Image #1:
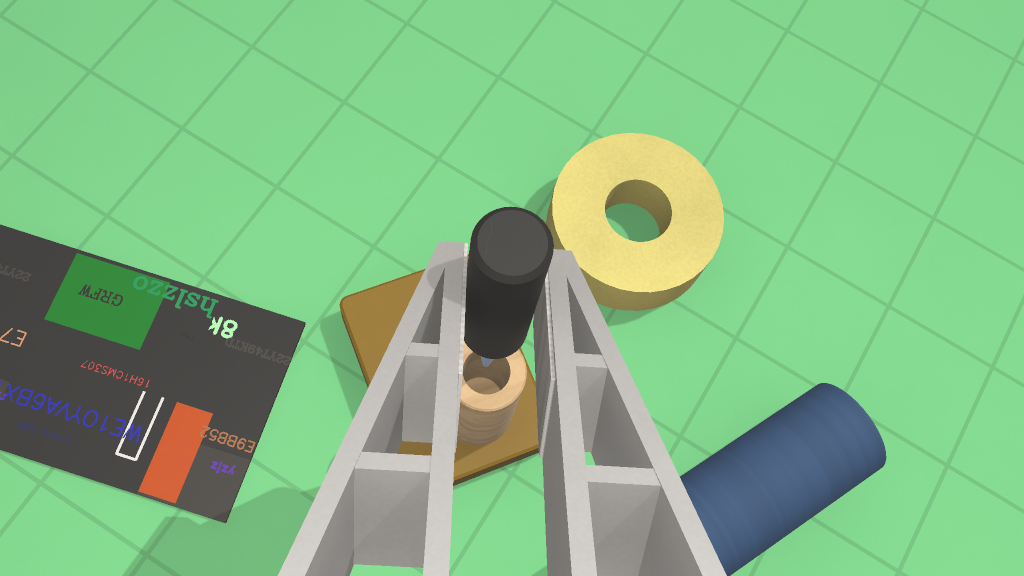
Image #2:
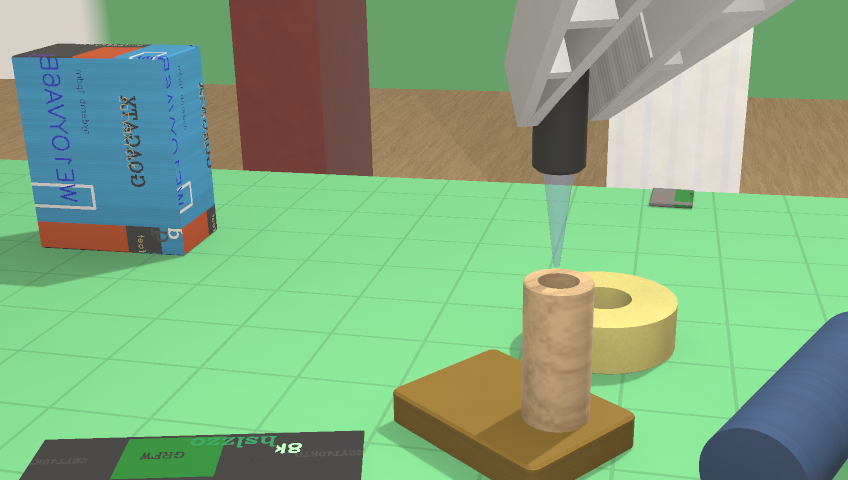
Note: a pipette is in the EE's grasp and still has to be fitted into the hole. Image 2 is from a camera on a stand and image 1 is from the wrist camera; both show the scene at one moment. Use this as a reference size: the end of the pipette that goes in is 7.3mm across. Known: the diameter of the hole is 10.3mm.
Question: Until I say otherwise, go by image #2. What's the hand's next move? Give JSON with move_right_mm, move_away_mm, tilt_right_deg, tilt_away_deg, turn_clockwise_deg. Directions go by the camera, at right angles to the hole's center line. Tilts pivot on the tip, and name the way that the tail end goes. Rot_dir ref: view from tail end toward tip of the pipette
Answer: {"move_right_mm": 0.6, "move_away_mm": -0.5, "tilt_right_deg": 0, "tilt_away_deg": 0, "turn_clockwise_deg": 0}
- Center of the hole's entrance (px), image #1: x=486, y=371
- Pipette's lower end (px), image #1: x=485, y=363
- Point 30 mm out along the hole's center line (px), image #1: x=496, y=329
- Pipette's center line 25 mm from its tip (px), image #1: x=493, y=327
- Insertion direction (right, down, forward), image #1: [-0.08, 0.34, 0.94]
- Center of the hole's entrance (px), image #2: x=558, y=280
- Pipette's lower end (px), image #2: x=556, y=266
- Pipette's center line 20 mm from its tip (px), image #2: x=558, y=187
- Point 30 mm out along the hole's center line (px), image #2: x=561, y=162
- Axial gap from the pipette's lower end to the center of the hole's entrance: 3.6 mm
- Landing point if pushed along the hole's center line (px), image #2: x=556, y=280
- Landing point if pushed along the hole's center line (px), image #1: x=484, y=367
